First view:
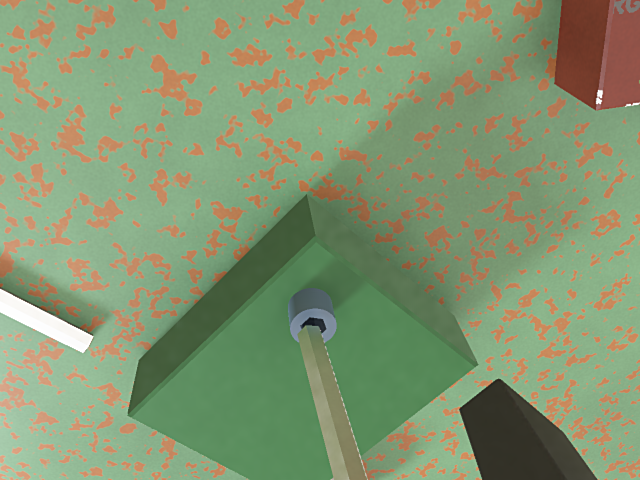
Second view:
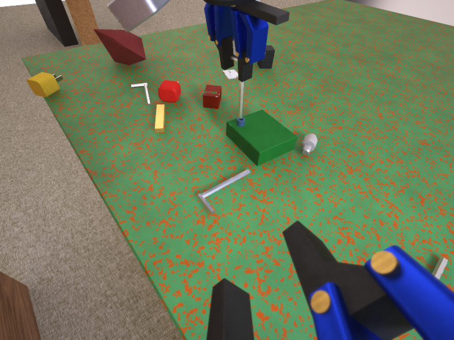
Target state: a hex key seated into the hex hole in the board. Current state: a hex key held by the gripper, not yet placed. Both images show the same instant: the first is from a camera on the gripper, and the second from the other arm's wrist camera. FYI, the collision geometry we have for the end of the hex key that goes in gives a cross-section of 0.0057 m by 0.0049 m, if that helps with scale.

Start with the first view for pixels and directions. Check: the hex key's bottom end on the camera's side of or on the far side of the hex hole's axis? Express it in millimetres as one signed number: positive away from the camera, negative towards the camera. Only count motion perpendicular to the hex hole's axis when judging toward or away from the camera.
-0.8
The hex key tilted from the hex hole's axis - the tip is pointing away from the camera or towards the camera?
Away
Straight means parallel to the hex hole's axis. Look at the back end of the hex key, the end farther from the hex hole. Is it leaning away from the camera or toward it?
Toward it
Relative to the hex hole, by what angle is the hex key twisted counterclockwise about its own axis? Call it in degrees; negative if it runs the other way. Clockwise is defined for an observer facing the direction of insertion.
+1
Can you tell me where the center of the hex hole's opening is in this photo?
(313, 327)
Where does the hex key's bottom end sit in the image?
(309, 334)
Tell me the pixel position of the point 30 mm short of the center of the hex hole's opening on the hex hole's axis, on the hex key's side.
(330, 432)
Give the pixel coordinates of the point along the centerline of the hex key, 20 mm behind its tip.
(327, 396)
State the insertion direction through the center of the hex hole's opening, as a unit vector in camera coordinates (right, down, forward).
[-0.11, -0.50, 0.86]
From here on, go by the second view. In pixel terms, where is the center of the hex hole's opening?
(241, 119)
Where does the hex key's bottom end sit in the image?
(240, 117)
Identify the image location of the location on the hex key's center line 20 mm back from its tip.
(241, 102)
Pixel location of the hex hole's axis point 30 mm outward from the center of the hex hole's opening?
(243, 97)
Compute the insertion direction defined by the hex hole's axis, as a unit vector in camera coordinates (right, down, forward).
[-0.04, 0.68, 0.73]
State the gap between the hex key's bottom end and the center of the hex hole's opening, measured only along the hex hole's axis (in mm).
3.1
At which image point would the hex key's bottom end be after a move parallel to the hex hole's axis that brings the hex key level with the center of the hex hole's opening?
(240, 119)
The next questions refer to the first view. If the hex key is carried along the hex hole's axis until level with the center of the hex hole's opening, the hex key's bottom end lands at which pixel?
(308, 325)
